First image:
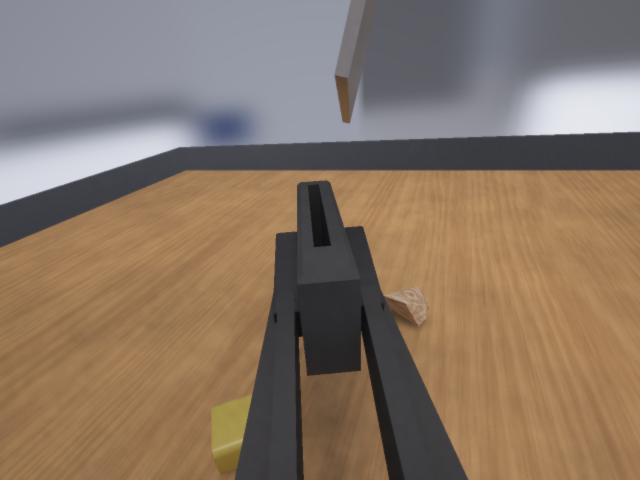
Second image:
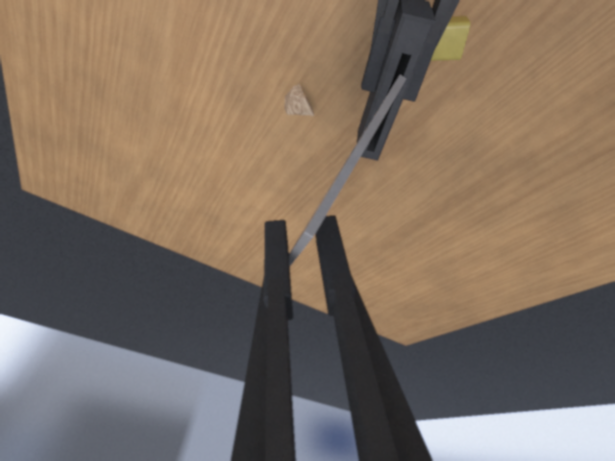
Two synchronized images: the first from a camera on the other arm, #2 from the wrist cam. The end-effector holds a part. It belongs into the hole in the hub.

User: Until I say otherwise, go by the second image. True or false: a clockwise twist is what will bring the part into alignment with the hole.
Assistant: False
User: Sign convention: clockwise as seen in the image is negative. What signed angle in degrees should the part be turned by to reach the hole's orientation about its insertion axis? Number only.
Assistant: 11
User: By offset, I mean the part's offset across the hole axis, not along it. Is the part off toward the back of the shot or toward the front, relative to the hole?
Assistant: Toward the front
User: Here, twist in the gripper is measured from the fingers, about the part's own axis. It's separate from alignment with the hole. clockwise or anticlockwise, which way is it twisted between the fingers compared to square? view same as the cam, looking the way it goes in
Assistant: clockwise
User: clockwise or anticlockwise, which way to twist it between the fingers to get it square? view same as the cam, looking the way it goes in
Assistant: anticlockwise
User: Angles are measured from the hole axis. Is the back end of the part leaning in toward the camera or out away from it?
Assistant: away
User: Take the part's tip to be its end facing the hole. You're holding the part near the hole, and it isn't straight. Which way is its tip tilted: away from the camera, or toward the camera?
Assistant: toward
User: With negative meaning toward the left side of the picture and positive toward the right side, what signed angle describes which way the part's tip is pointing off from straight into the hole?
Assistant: +21°
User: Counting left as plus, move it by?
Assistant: -7 mm
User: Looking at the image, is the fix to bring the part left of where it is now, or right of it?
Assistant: The fix is to bring it right.
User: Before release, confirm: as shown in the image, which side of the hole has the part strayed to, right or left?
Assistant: Left
